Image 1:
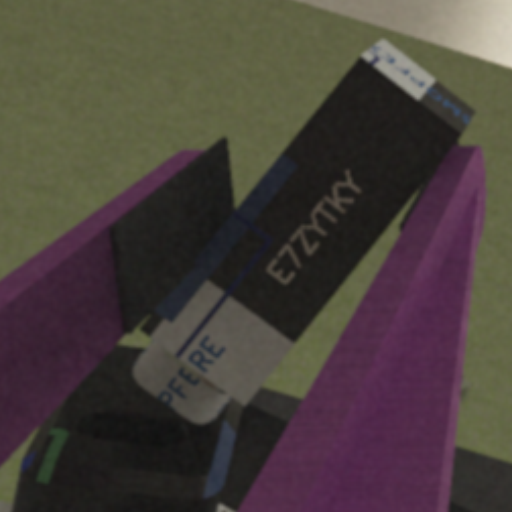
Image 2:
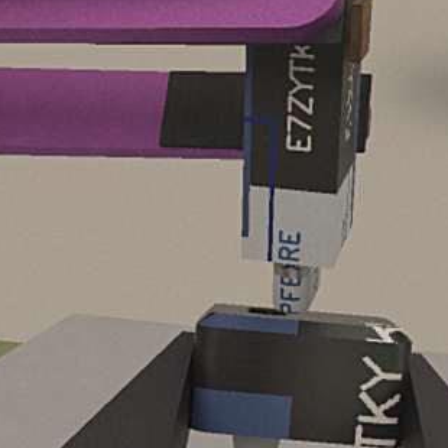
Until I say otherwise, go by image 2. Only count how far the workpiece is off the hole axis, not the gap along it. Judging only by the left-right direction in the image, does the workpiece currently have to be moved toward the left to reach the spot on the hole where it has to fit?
Yes
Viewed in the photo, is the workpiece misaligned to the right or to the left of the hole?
Right
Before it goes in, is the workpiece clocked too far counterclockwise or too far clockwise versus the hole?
clockwise
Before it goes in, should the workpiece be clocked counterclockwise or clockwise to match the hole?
counterclockwise
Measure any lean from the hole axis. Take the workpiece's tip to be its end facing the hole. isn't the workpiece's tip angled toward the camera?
no
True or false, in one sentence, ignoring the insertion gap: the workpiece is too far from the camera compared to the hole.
False, it is not too far from the camera.
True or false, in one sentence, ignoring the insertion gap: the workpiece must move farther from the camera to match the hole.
True, it must move farther from the camera.
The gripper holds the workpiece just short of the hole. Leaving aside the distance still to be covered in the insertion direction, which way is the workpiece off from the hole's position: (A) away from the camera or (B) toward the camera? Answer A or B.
B
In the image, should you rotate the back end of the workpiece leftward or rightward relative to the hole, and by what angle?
Rightward, 3°
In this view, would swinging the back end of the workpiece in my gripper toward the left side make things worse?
Yes
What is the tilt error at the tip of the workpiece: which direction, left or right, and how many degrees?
Right, 3°
